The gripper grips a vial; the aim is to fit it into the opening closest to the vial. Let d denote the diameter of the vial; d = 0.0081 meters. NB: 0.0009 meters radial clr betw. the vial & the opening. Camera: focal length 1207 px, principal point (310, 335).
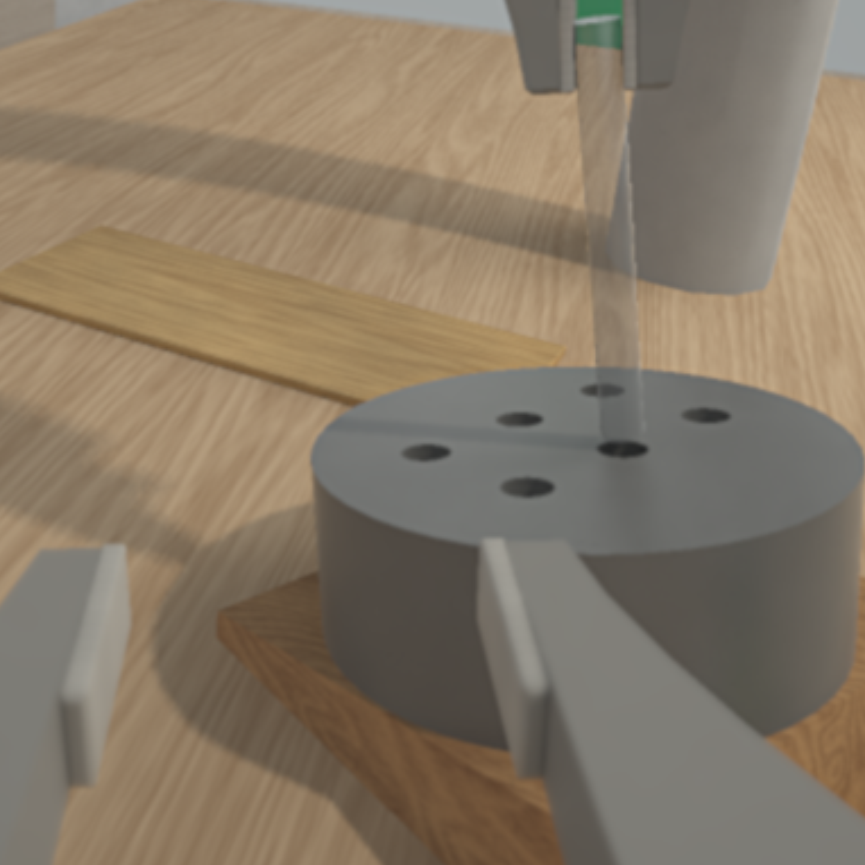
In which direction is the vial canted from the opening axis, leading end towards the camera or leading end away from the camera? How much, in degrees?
away, 6 degrees
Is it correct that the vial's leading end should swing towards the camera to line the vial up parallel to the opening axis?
yes
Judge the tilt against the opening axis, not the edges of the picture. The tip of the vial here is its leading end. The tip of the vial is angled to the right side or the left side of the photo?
It is angled to the right side.
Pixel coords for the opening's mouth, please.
(622, 449)
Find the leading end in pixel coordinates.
(622, 435)
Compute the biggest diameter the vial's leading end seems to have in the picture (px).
39 px
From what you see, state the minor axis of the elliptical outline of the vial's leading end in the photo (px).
16 px
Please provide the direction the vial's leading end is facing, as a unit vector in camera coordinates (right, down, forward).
[0.14, 0.94, 0.32]
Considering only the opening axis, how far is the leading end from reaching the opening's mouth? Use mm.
2.1 mm
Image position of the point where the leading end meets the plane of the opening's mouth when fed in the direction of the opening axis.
(622, 445)
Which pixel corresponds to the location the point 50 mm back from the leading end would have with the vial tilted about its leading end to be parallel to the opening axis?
(621, 175)
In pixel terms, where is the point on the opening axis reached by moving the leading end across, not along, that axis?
(622, 438)
